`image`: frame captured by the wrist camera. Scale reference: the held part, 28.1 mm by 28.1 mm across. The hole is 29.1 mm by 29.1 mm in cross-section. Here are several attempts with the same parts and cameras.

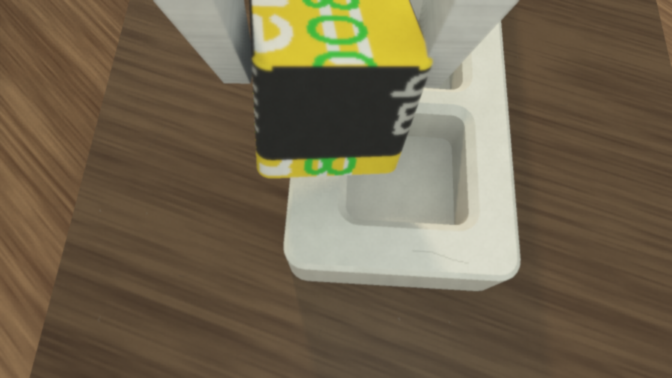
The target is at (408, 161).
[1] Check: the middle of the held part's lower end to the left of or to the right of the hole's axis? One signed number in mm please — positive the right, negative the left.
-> -20.9
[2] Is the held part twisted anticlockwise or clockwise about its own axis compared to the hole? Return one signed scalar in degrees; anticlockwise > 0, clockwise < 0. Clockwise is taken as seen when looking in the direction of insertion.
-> 10
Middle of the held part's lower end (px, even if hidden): (321, 124)

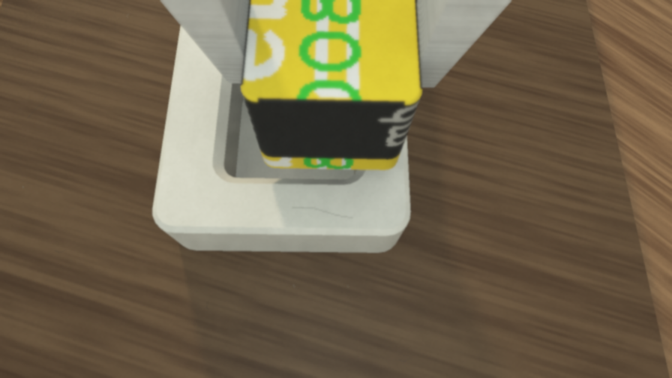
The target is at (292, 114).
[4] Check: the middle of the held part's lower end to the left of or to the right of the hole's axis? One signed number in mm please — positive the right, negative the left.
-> 8.6
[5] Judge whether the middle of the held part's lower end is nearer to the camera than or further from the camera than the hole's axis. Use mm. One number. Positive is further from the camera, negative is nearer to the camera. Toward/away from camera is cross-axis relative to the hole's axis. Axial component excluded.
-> -0.9
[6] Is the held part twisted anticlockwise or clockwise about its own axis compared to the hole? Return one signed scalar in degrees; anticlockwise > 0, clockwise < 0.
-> 0
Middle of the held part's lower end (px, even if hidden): (331, 110)

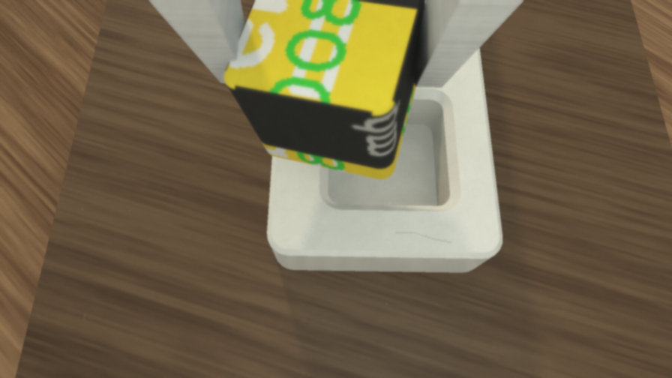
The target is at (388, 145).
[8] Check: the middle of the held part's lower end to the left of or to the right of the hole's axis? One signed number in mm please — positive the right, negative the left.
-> -11.6
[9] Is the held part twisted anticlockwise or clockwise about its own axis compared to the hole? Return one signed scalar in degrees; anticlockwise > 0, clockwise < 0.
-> -15
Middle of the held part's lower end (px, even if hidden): (343, 110)

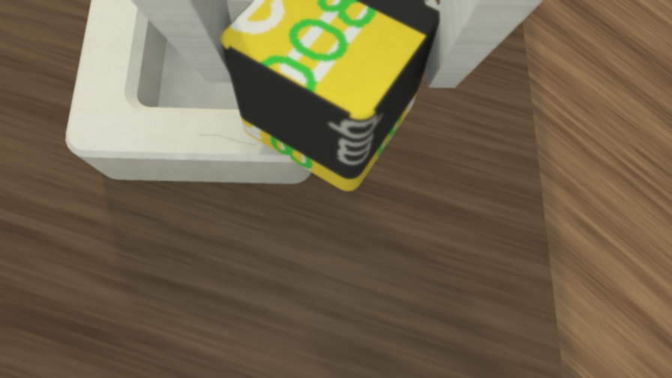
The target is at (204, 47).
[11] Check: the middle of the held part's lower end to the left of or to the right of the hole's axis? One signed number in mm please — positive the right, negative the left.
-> 24.1
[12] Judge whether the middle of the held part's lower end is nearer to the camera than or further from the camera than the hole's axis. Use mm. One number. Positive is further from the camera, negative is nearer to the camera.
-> -23.9
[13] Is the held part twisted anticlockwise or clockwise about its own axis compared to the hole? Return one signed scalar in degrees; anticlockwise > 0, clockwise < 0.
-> -32
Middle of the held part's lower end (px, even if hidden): (330, 114)

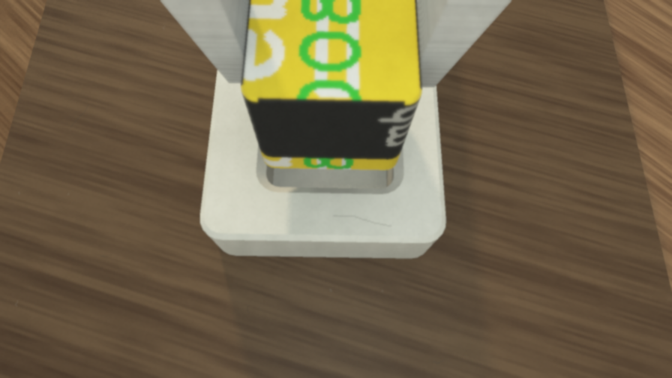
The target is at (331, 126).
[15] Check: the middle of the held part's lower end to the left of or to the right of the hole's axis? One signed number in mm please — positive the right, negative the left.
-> 0.0
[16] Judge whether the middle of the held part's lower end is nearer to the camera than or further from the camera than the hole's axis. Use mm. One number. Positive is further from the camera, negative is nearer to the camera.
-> 0.0
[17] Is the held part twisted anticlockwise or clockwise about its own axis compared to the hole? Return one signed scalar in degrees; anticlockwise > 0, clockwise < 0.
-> 0
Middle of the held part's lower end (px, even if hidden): (331, 110)

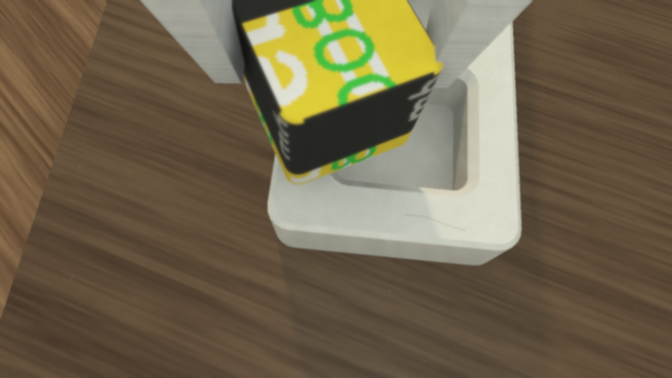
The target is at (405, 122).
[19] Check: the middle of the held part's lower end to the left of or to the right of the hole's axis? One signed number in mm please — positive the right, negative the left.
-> -17.7
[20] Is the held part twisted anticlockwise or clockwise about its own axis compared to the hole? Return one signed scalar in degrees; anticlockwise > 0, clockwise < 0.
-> 30
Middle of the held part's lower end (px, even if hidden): (326, 109)

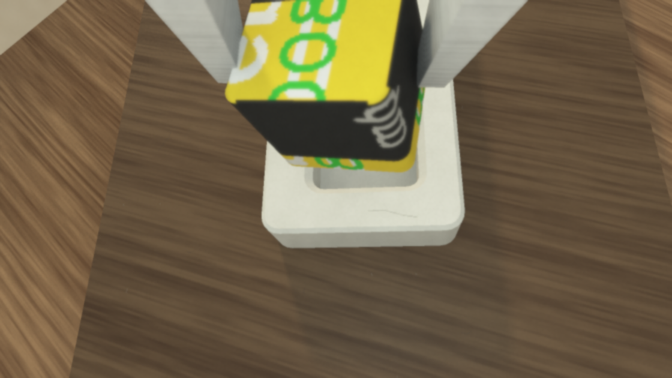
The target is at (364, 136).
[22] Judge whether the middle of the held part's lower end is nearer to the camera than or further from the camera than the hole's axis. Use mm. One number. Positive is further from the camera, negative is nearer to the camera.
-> -7.9
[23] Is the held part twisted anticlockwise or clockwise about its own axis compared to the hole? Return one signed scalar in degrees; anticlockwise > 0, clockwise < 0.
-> -10
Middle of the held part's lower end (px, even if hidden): (357, 110)
